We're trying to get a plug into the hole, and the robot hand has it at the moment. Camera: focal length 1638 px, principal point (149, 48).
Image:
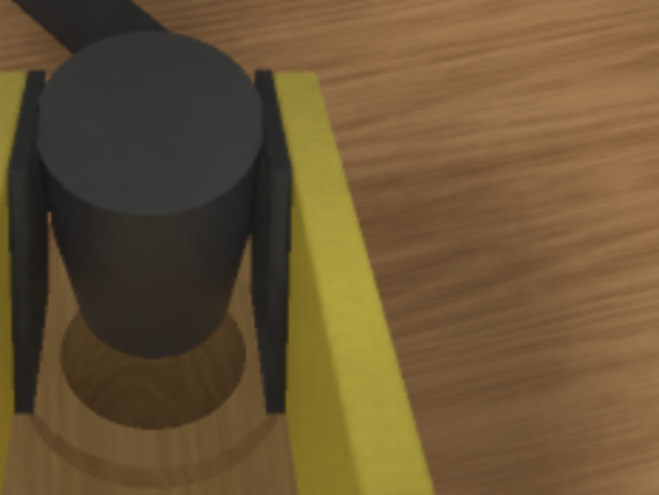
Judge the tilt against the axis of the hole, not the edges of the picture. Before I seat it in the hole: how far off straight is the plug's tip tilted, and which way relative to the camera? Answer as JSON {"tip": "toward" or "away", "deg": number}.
{"tip": "away", "deg": 8.7}
